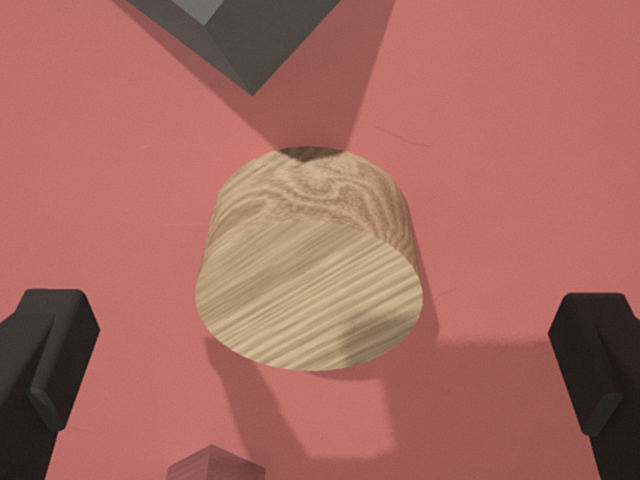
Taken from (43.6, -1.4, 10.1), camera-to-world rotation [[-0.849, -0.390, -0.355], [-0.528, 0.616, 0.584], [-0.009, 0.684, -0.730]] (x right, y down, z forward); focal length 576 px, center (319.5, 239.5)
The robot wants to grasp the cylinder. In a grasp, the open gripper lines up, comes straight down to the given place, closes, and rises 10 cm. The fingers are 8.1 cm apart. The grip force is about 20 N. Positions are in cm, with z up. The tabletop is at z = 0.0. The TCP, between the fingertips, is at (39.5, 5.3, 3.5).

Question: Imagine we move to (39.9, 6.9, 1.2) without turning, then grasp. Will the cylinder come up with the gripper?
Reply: Yes

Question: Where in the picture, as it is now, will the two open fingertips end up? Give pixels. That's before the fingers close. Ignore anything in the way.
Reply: (84, 261) and (452, 264)

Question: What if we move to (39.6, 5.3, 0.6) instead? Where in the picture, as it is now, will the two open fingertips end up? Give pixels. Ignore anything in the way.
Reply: (128, 200) and (509, 203)

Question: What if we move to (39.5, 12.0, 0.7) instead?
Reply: (52, 363) and (341, 365)
